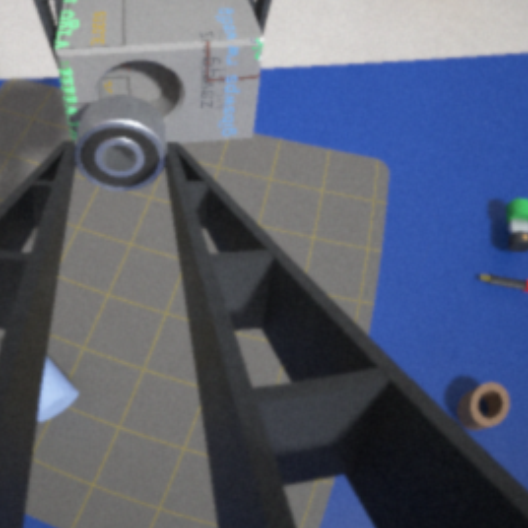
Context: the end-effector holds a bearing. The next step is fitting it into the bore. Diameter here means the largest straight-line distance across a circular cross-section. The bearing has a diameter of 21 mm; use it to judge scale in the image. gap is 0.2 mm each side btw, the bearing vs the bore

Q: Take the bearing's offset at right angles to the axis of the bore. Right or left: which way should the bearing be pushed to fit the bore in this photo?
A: It should be pushed to the right.

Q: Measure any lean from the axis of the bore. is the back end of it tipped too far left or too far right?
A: left

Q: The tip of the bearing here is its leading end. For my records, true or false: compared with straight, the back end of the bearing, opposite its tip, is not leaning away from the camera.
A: True
